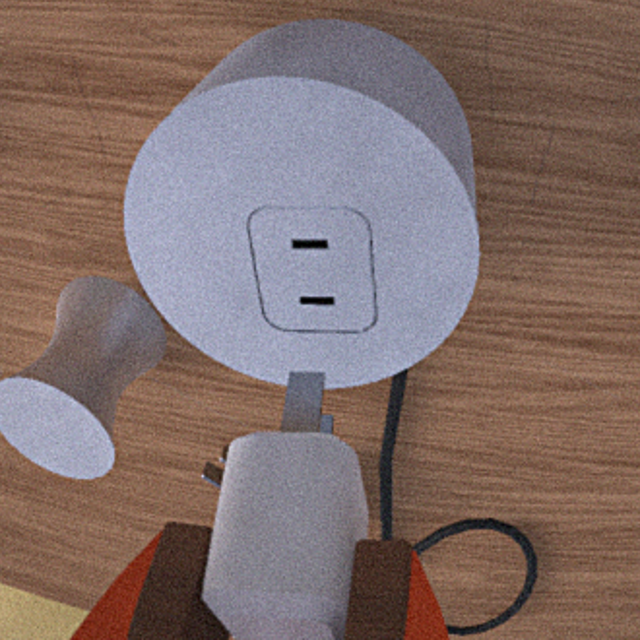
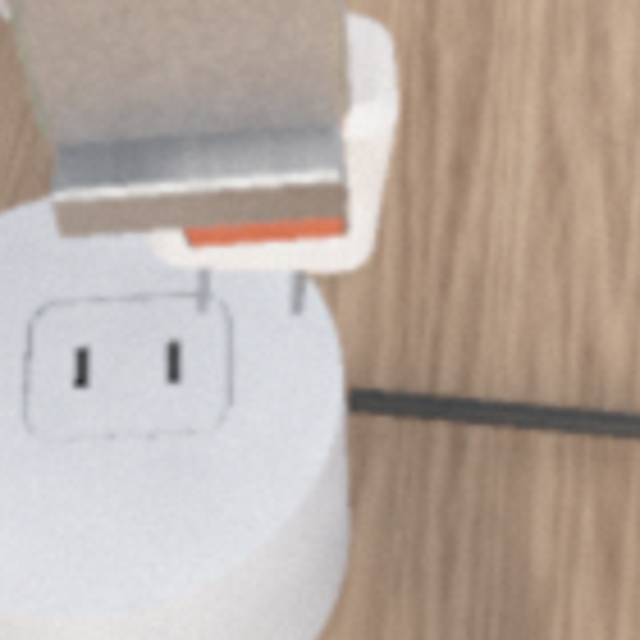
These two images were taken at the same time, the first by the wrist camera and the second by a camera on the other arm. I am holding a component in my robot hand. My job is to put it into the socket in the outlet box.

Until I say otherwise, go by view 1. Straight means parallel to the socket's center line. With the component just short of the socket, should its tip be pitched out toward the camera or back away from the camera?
Back away from the camera

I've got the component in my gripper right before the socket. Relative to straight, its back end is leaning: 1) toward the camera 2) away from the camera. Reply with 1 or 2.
2

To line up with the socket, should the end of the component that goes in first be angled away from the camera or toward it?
away

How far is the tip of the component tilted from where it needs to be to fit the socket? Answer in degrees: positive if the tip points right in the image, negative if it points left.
-4°

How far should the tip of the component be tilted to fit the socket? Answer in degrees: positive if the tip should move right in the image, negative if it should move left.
+4°

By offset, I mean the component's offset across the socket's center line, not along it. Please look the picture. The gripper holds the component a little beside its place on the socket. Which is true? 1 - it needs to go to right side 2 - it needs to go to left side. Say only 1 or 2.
2

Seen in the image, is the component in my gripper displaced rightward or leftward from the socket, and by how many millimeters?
Rightward, 5.3 mm

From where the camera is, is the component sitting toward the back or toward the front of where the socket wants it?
back

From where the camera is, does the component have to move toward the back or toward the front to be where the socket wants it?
front
